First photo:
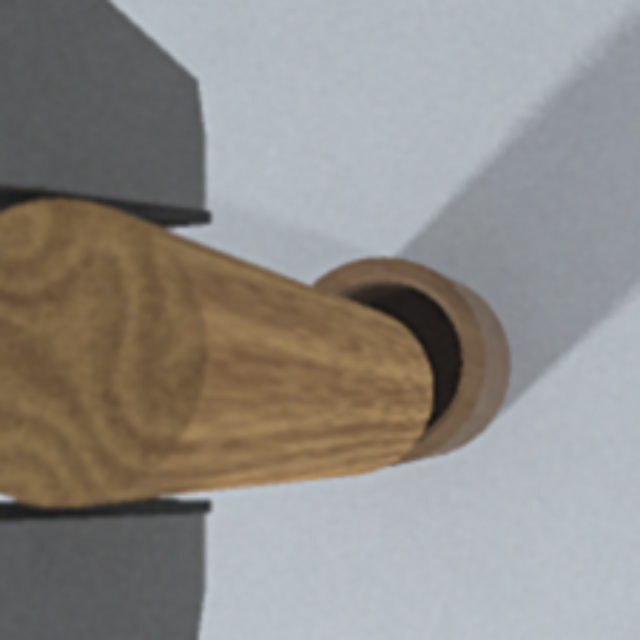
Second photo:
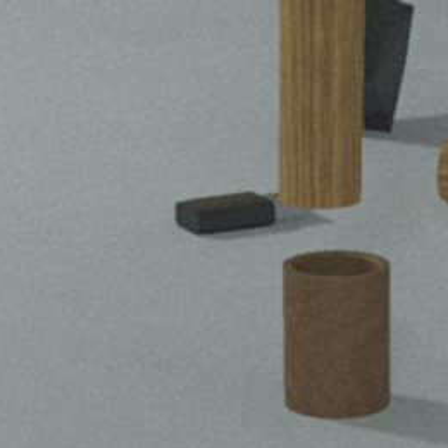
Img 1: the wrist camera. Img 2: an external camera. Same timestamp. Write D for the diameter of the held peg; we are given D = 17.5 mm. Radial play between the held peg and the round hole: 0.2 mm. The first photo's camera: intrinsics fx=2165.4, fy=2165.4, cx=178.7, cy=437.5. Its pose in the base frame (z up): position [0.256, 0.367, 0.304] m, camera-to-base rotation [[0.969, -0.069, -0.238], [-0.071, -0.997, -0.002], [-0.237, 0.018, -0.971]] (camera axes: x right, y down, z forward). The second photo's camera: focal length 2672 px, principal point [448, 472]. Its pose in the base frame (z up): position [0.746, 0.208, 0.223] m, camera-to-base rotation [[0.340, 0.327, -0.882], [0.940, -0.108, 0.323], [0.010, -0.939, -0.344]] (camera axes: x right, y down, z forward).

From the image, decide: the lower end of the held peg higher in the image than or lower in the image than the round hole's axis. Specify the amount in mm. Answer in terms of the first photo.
lower, 3.3 mm
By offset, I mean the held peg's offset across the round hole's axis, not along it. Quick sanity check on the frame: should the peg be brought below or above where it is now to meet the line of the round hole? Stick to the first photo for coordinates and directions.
Above
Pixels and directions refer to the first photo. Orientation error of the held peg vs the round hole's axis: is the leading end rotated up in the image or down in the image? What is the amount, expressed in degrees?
down, 1.1°
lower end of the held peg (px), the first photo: [348, 391]
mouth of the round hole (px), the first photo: [380, 361]
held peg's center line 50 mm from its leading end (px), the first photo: [248, 378]
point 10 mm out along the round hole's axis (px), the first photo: [366, 360]
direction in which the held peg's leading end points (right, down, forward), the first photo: [0.24, 0.00, 0.97]
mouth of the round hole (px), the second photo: [336, 264]
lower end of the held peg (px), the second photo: [319, 198]
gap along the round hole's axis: 14.2 mm
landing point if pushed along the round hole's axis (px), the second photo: [320, 263]
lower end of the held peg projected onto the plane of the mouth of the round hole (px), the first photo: [369, 391]
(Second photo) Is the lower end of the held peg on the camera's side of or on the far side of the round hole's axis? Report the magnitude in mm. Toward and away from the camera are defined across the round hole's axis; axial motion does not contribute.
far side, 0.5 mm
